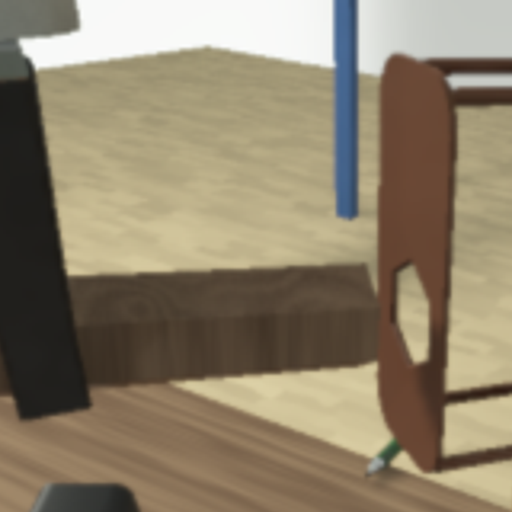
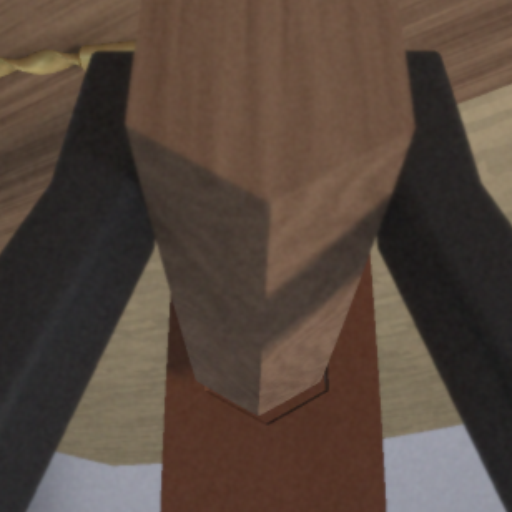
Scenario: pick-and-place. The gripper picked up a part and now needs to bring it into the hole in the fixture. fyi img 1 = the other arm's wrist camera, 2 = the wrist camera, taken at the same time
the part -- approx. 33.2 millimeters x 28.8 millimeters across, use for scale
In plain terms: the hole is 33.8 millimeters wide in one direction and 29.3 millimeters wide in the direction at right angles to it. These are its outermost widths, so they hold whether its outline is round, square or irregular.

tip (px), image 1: [363, 316]
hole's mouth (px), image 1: [409, 314]
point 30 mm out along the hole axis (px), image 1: [315, 325]
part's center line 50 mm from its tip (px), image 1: [194, 327]
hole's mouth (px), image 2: [266, 358]
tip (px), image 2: [258, 348]
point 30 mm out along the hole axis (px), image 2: [266, 319]
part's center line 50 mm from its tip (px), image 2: [261, 275]
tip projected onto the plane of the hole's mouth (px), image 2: [259, 366]
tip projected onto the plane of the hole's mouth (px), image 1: [411, 310]
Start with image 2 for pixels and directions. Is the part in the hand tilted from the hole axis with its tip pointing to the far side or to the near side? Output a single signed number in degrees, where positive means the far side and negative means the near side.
+2.5
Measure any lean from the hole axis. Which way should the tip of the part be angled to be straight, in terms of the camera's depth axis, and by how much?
Toward the camera, 2.5°
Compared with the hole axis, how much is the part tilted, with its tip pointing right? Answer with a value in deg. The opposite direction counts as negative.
-1.1
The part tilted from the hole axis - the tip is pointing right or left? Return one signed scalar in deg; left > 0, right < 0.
+1.1
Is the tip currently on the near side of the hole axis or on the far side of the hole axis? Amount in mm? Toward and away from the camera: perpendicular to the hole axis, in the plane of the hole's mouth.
near side, 2.1 mm
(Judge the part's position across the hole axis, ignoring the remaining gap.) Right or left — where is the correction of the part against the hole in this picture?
Right
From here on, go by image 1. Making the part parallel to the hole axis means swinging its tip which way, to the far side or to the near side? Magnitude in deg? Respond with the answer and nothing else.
0.0°
